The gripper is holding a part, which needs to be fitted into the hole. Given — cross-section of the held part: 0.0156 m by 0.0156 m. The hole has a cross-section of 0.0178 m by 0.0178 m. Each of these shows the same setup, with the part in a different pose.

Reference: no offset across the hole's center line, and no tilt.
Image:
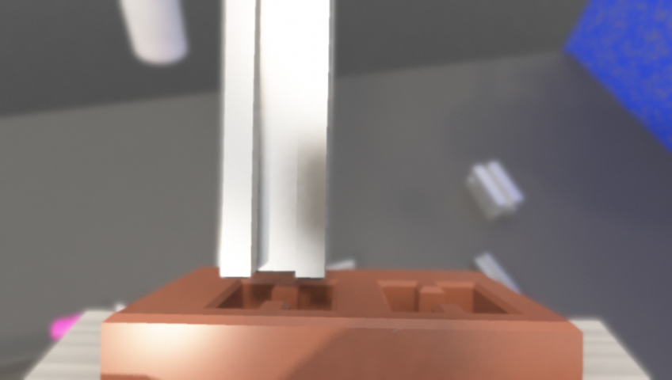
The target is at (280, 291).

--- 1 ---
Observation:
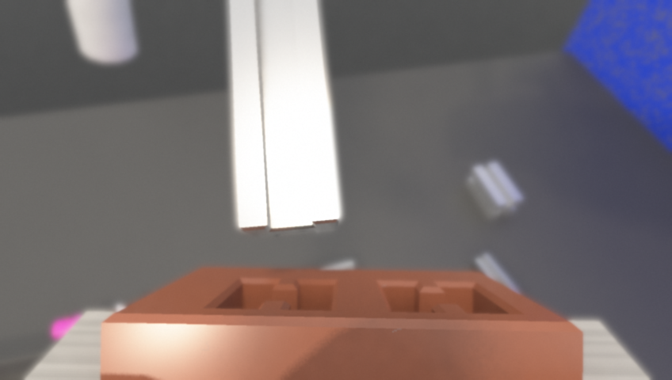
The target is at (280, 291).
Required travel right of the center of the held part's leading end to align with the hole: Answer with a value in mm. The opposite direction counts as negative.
-2.1

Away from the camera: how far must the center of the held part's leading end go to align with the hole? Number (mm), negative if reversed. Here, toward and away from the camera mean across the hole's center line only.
-1.1
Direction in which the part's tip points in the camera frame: [0.10, 0.97, -0.21]
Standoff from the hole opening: 10.3 mm

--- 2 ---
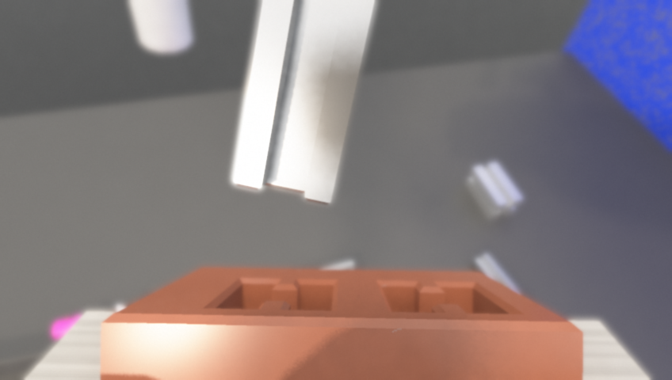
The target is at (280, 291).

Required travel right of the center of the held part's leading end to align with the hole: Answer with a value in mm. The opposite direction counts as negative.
-1.3

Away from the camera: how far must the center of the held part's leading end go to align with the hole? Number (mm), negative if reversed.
-1.8
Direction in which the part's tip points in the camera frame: [-0.21, 0.96, 0.21]
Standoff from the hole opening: 18.2 mm

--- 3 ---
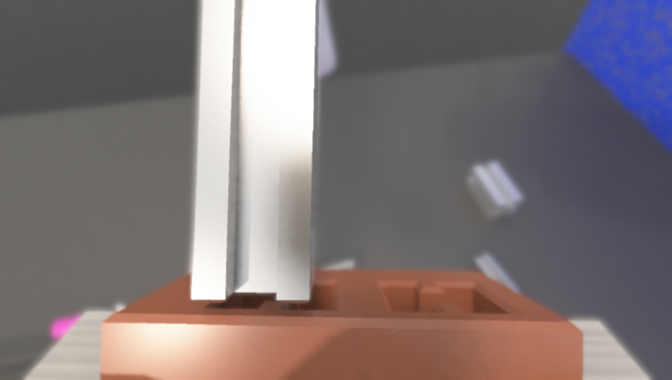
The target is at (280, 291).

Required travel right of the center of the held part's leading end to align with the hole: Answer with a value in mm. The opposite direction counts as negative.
3.1

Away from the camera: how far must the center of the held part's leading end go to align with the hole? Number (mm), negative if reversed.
6.1
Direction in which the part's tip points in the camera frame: [-0.02, 1.00, -0.06]
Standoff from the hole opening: 1.8 mm

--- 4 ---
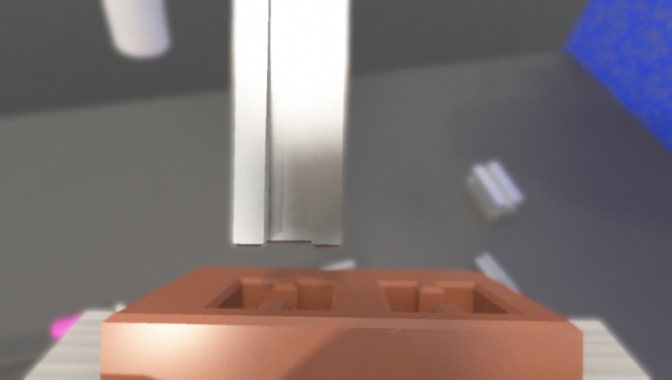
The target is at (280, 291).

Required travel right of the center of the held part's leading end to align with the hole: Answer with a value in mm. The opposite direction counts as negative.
-1.7

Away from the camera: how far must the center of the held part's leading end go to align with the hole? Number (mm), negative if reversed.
2.8
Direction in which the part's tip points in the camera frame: [-0.01, 1.00, -0.01]
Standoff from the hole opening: 9.1 mm

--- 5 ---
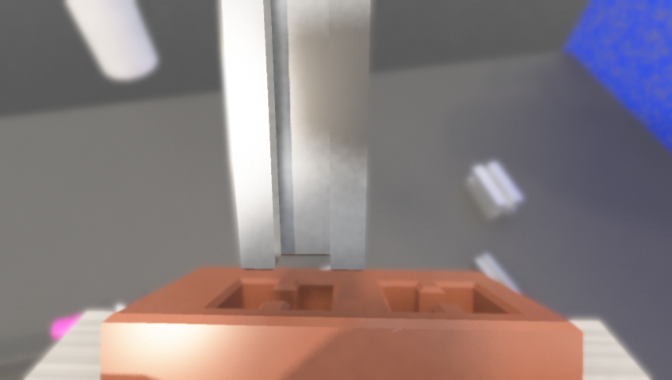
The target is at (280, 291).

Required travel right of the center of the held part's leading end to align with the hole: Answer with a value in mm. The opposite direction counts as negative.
-4.2

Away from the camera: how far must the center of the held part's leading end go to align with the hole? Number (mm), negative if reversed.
10.1
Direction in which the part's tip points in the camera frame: [0.00, 0.97, 0.26]
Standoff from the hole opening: 9.1 mm
